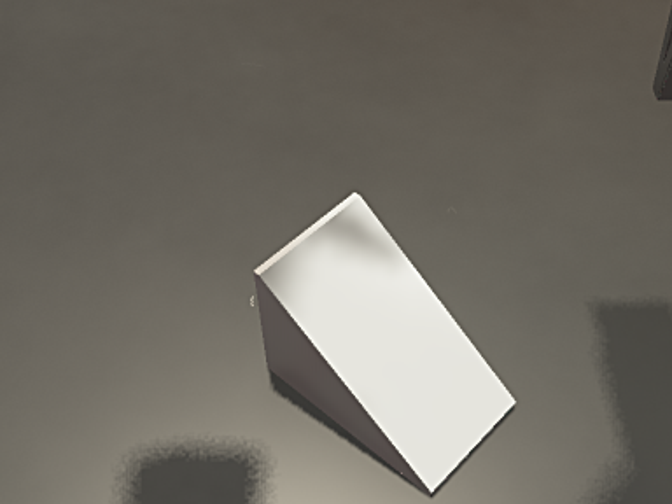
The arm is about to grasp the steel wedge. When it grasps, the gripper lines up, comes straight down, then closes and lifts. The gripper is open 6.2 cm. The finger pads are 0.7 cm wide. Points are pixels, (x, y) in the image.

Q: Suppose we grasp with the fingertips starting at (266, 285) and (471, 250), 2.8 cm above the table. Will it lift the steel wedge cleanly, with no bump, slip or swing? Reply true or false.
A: false
